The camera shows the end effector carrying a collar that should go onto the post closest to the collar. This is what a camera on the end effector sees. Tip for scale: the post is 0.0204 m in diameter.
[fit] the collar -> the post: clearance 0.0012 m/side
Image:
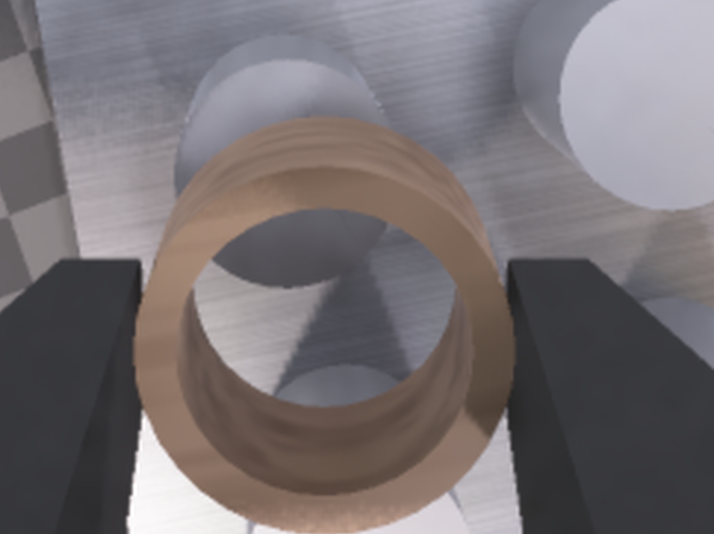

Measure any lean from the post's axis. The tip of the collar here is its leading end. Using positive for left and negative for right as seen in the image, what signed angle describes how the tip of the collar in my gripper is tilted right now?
-2.8°
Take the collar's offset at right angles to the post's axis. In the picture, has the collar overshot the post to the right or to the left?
It has overshot to the right.
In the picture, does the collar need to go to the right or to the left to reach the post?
It needs to go to the left.
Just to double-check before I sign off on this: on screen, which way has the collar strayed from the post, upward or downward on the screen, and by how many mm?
Downward, 8.3 mm
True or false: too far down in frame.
True
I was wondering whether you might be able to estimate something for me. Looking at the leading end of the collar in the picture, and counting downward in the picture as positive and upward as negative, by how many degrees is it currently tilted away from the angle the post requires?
-7.1°
